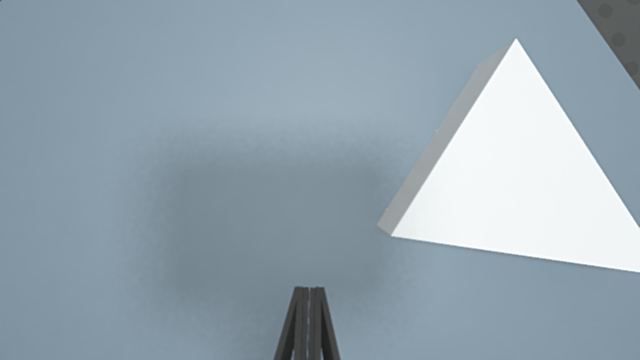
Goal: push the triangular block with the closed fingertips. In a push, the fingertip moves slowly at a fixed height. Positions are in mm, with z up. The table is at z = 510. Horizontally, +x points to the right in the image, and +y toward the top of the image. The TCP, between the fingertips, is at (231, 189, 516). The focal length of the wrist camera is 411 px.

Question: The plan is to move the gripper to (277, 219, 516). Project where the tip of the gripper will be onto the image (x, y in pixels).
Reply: (468, 202)

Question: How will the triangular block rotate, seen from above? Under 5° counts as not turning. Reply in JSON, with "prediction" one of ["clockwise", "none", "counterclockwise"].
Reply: {"prediction": "clockwise"}
